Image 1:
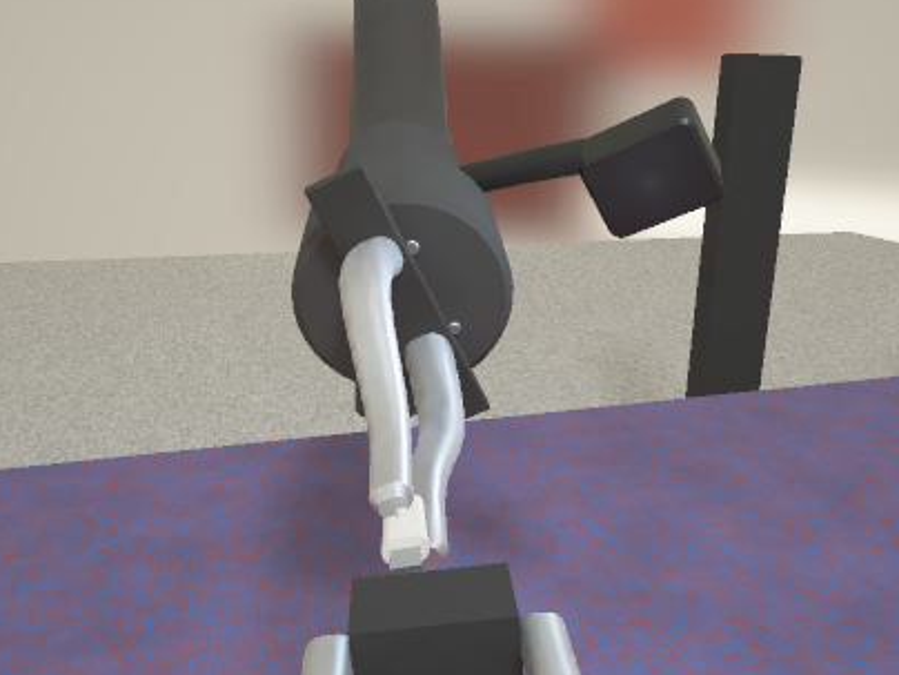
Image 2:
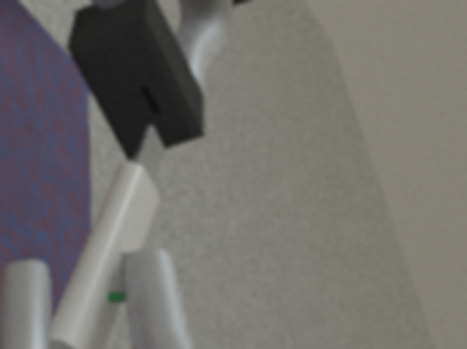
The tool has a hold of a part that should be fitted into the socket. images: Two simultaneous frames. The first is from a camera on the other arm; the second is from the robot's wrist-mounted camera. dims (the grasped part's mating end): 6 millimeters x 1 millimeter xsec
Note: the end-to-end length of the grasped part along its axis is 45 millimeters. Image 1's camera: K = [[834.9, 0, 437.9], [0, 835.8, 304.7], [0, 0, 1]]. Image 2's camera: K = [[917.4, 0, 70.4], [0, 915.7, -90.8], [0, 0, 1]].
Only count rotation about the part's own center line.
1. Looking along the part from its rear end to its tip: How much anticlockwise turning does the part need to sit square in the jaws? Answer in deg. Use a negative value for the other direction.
-21

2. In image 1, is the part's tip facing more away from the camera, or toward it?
toward

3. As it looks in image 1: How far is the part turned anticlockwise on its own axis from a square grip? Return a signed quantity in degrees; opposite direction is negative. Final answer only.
-21

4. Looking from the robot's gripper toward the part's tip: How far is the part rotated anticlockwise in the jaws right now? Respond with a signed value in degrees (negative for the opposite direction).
+21

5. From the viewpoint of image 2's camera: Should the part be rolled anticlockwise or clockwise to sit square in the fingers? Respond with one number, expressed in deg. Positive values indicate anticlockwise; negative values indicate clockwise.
-21
